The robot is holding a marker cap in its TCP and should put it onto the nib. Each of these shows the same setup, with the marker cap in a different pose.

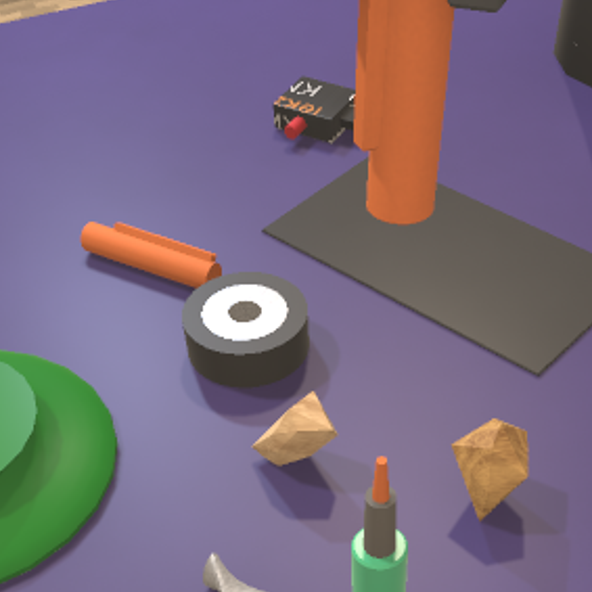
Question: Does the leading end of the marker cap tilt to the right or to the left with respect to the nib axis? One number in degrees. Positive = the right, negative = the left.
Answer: -2
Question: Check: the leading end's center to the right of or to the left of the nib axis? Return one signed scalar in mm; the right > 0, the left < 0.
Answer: 2
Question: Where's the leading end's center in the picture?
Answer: [399, 208]
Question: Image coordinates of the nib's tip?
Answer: [381, 460]

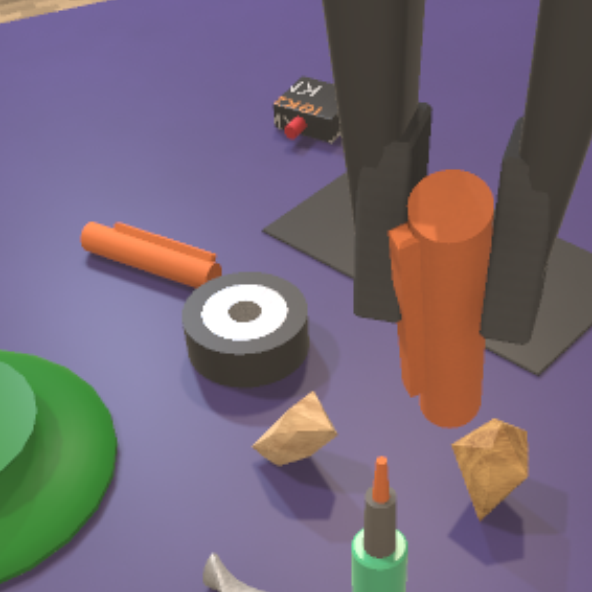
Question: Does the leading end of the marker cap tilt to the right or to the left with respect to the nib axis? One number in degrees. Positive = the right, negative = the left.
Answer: 3
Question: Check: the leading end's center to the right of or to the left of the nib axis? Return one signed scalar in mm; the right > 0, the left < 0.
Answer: 11
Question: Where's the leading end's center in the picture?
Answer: [450, 401]
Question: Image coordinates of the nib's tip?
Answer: [381, 460]

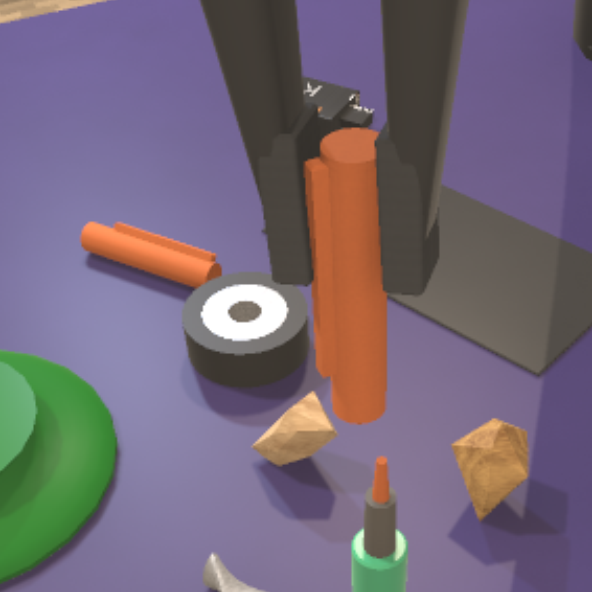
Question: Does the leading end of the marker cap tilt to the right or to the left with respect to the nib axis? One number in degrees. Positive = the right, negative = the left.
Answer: 1
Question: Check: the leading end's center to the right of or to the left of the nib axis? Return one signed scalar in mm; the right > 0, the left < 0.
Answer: -4
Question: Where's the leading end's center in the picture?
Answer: [359, 406]
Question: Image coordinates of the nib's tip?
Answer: [381, 460]

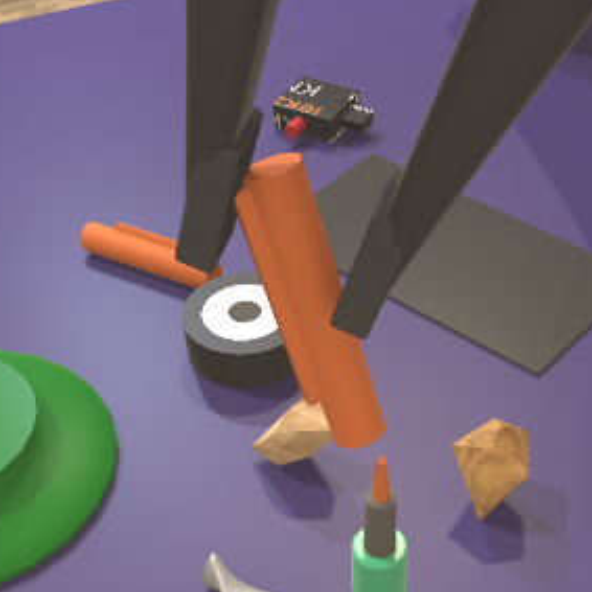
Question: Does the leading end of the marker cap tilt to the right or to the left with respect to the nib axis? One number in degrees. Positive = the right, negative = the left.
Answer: 16
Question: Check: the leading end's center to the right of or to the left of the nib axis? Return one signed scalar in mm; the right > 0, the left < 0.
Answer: -4
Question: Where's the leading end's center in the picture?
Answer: [360, 433]
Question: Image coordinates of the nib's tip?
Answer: [381, 460]

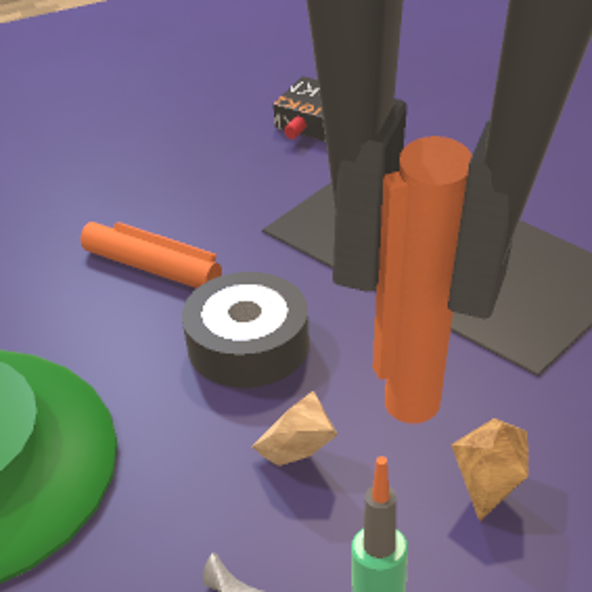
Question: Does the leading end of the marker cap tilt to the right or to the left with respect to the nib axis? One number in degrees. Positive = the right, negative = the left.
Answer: -2
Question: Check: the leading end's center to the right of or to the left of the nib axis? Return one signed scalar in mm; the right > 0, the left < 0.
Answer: 5
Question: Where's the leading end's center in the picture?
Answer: [412, 402]
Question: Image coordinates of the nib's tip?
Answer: [381, 460]

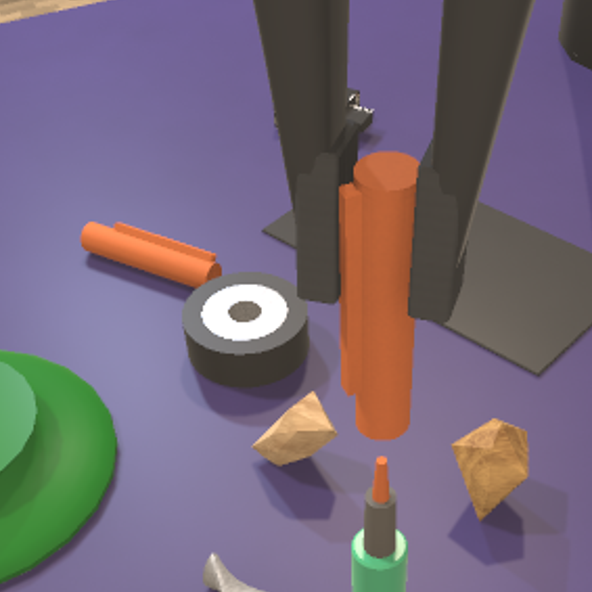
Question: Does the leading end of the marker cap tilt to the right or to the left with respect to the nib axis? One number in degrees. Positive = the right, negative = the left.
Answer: 0
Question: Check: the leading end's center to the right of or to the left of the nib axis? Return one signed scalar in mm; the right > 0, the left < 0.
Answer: 0
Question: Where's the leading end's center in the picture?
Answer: [382, 422]
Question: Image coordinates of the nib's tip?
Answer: [381, 460]

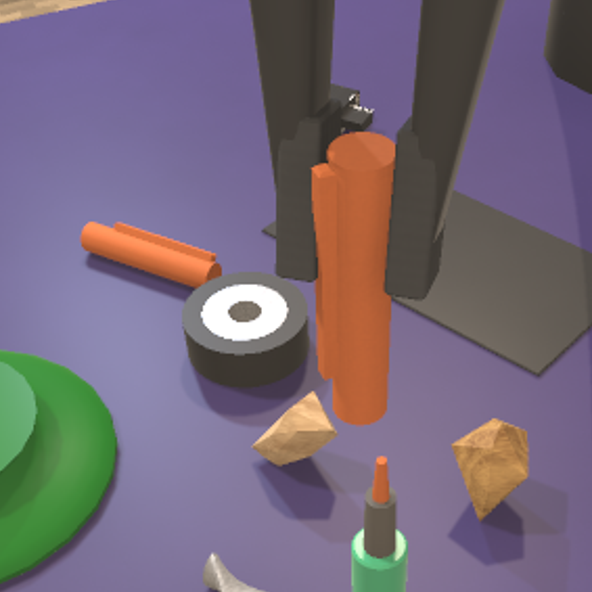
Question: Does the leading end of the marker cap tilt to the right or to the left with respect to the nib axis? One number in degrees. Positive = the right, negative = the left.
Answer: -1
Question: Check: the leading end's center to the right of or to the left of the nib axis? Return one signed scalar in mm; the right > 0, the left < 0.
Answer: -4
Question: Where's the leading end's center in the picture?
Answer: [359, 407]
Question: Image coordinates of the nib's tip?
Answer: [381, 460]

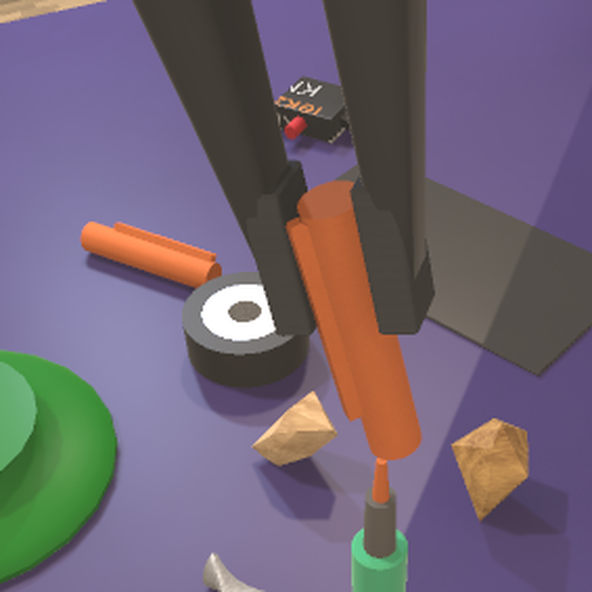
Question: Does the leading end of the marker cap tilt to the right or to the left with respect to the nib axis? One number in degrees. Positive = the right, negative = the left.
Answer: 13
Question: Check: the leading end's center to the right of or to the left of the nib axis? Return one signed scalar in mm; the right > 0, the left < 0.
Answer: 2
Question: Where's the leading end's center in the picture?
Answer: [395, 442]
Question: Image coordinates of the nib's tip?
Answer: [381, 460]
